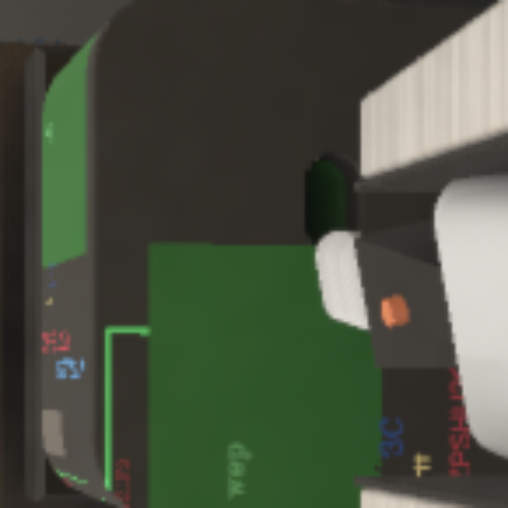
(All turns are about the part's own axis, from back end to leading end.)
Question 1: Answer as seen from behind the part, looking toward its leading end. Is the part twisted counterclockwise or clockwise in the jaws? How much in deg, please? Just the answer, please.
Counterclockwise, 13.4 degrees
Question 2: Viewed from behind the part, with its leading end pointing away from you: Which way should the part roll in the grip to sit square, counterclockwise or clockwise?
Clockwise
